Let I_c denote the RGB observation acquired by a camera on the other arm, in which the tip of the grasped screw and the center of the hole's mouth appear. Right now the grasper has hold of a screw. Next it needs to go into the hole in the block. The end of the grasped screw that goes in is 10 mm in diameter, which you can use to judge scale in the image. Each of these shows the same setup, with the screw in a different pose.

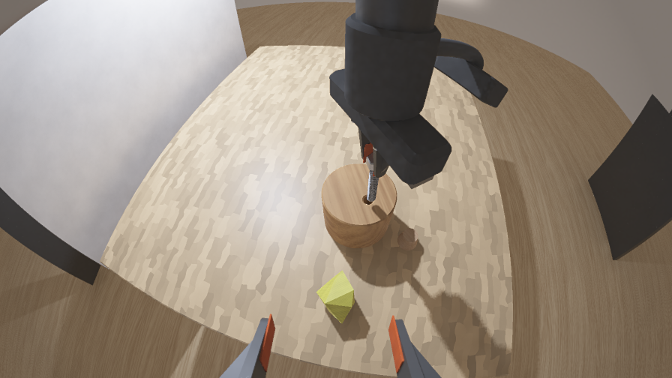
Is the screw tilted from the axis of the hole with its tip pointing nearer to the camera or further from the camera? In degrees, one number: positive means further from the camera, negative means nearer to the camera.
0
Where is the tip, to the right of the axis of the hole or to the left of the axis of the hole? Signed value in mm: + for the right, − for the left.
3.0
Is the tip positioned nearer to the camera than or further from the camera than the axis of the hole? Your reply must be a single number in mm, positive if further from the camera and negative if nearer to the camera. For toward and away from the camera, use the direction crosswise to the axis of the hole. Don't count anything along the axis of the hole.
-3.5
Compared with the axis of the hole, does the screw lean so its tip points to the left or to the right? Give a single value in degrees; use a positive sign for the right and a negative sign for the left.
2
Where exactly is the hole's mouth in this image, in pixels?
(368, 199)
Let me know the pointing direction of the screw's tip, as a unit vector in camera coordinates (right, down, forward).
[0.05, 0.59, 0.81]
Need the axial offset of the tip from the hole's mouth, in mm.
9.4 mm

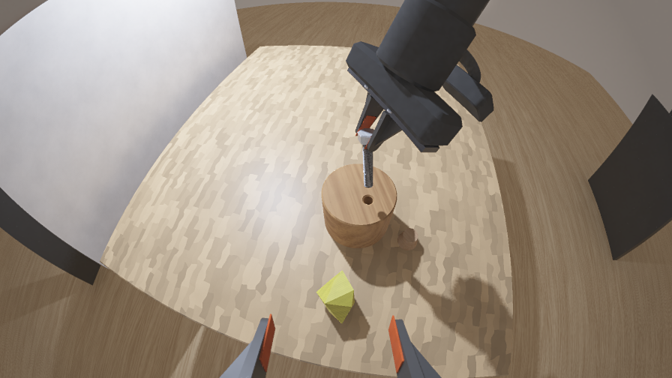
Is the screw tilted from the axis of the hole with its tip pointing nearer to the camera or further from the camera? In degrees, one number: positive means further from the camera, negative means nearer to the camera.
-10
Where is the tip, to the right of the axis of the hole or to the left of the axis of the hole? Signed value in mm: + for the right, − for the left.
-2.2
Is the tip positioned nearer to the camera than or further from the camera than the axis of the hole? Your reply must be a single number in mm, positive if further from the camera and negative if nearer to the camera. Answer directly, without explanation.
0.6
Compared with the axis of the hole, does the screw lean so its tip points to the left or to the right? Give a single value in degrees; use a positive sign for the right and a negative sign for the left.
7
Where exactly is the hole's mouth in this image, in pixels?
(368, 199)
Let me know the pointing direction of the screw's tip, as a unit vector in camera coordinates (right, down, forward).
[0.10, 0.73, 0.68]
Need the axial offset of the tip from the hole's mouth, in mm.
26.7 mm

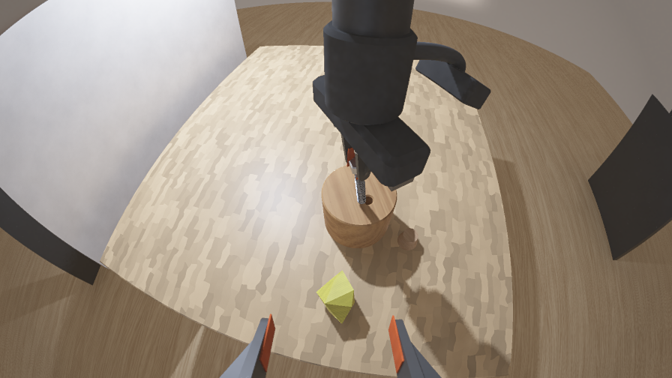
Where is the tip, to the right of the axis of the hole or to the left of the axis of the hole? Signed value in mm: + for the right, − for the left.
-7.2
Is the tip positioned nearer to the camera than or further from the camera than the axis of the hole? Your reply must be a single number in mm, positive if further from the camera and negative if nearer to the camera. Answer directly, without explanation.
-5.6
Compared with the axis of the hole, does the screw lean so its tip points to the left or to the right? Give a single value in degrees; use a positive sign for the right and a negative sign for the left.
6
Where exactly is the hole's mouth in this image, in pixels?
(368, 199)
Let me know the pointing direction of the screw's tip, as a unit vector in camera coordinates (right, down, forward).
[0.13, 0.59, 0.80]
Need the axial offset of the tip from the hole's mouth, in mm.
4.3 mm

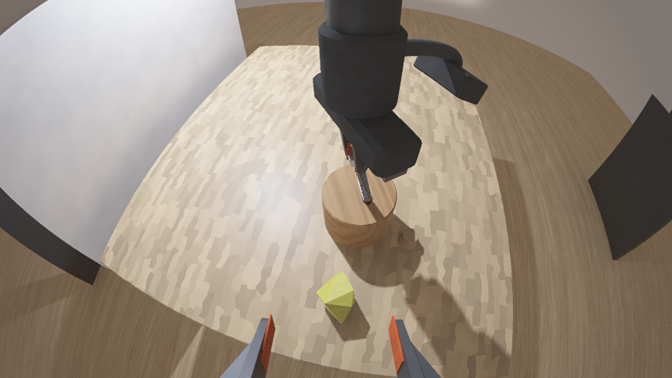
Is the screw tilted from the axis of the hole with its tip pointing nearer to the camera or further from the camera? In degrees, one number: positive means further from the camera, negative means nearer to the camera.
-5
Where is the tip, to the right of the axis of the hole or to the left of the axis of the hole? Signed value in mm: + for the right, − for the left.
-1.3
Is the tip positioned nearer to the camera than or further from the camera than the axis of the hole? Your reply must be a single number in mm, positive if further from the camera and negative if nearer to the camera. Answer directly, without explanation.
-1.1
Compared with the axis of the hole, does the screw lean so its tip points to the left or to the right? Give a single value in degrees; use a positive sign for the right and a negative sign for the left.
15
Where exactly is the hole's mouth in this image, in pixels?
(368, 199)
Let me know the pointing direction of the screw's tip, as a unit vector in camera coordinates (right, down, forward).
[0.25, 0.66, 0.71]
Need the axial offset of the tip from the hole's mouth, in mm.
4.2 mm
